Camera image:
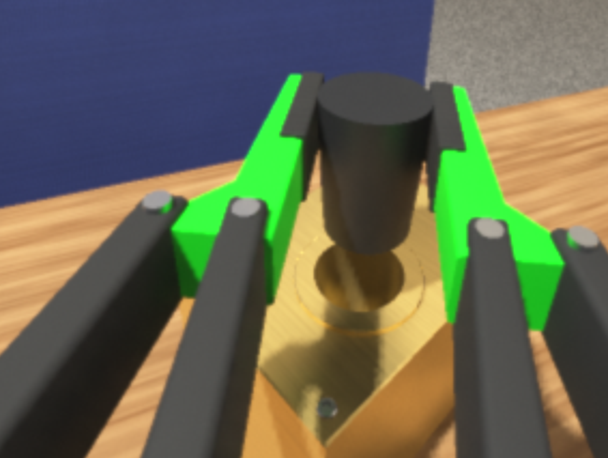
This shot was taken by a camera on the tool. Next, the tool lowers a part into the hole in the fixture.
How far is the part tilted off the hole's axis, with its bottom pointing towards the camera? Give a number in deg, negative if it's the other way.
2

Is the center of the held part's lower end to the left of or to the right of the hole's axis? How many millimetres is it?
Right, 1.1 mm

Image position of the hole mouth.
(359, 272)

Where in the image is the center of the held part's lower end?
(366, 222)

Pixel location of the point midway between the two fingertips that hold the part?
(374, 107)

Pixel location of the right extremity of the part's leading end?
(409, 226)

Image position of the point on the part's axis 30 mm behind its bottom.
(373, 129)

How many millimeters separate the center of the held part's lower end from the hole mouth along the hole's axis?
21.8 mm

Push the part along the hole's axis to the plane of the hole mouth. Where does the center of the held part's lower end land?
(362, 278)

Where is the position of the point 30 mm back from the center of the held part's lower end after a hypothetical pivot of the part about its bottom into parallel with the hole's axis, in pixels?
(373, 131)
